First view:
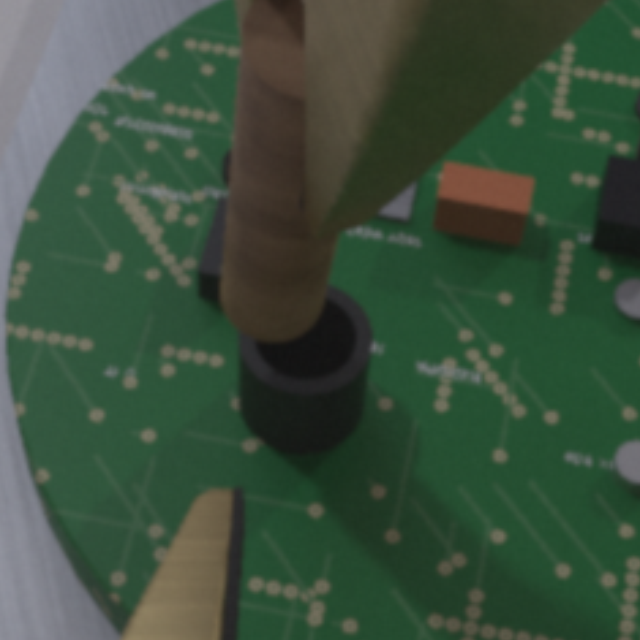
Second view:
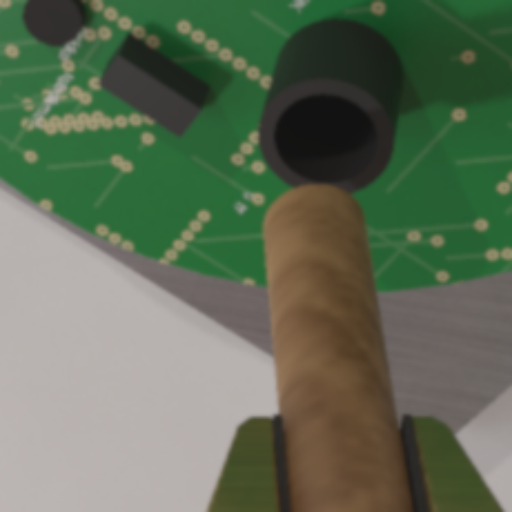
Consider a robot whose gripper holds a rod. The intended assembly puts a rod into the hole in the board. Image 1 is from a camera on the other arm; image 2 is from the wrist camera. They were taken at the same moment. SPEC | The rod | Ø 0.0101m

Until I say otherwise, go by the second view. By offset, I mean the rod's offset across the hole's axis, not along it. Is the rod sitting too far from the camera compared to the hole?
Yes
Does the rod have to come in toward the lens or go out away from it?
in
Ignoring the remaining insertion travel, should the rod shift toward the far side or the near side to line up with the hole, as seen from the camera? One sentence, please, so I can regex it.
It should shift toward the near side.
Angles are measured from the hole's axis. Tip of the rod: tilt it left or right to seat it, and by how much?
Right by 11°
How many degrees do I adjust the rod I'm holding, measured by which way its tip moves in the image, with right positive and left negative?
11°
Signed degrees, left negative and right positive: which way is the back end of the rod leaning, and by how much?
+11°
